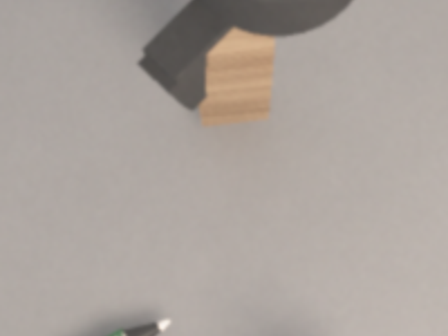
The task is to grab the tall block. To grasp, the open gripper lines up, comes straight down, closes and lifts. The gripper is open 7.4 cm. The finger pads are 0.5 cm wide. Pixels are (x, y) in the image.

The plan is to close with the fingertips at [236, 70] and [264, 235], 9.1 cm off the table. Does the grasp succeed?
No
